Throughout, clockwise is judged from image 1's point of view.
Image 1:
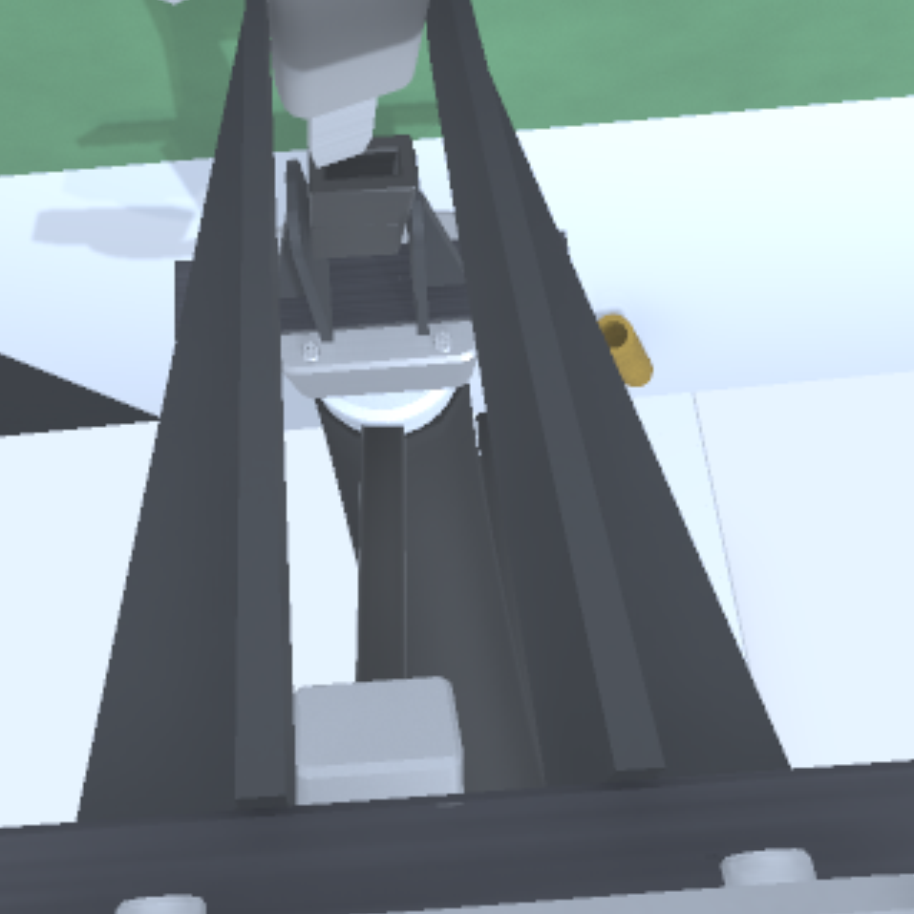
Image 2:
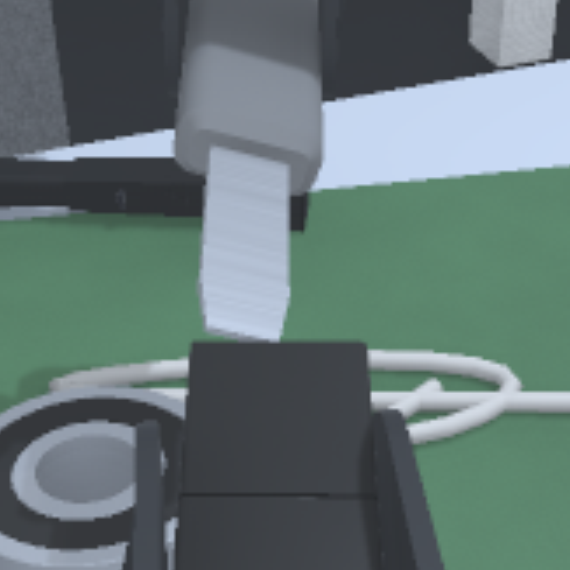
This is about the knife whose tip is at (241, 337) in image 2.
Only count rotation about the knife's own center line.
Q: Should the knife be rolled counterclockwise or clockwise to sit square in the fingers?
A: clockwise

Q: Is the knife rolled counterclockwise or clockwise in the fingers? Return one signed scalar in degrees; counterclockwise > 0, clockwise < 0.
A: 15.6
